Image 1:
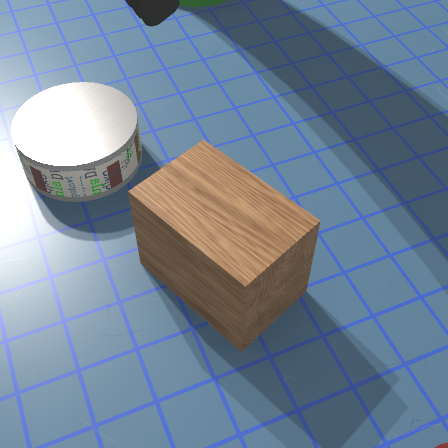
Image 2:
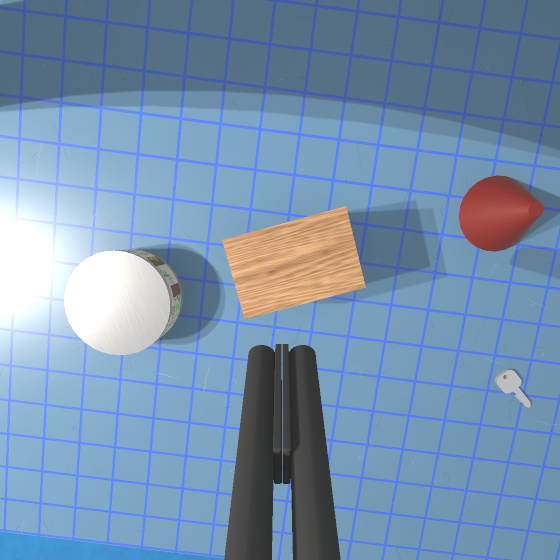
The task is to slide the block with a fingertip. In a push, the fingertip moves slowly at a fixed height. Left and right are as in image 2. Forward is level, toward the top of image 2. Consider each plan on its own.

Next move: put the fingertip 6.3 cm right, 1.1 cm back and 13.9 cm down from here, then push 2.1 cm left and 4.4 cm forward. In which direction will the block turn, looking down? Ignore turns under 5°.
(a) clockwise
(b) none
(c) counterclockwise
c

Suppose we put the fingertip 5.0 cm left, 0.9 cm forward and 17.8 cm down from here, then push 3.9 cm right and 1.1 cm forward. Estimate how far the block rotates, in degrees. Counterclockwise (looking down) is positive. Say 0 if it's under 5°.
0

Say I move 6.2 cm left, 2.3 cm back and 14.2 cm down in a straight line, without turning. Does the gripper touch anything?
No

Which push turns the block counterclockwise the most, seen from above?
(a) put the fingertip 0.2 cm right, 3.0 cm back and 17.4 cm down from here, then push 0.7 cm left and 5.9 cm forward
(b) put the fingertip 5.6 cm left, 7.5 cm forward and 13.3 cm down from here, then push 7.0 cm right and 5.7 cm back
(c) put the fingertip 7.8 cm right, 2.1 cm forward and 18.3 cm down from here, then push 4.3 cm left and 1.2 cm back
(b)
